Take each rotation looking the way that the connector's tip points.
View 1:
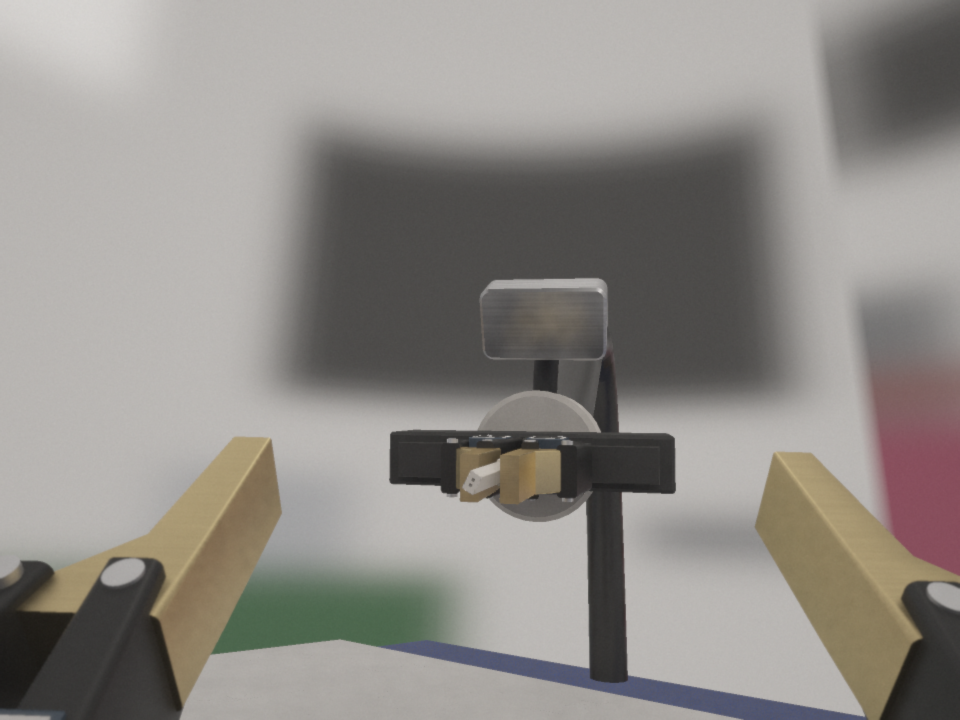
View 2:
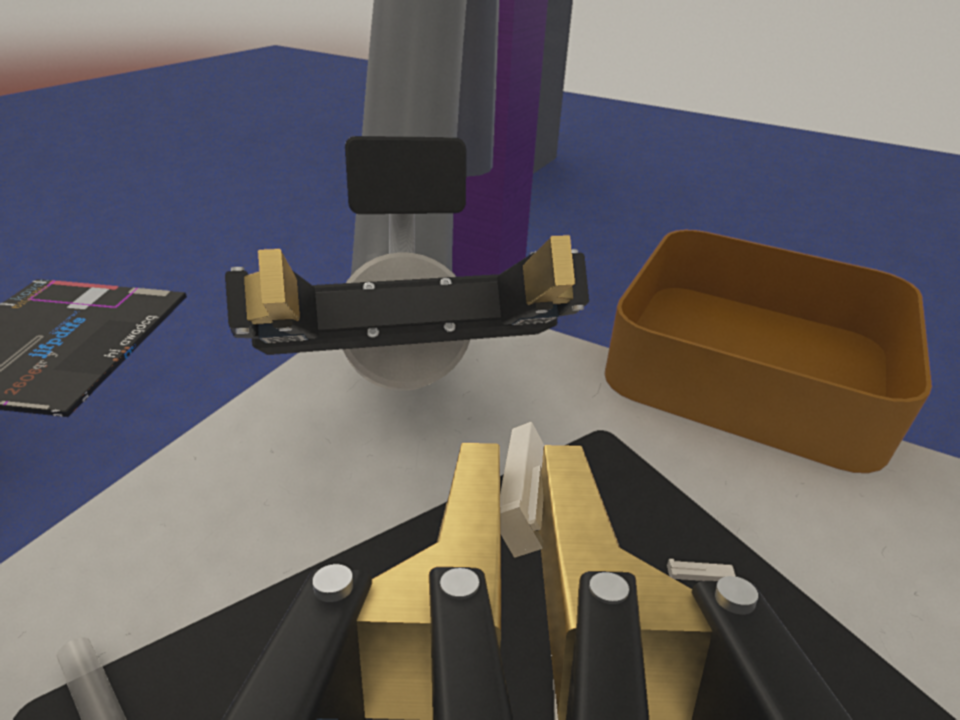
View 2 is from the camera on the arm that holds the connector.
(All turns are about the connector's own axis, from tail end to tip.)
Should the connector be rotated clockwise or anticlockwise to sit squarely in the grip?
clockwise
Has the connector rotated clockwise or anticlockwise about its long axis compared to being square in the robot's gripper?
anticlockwise
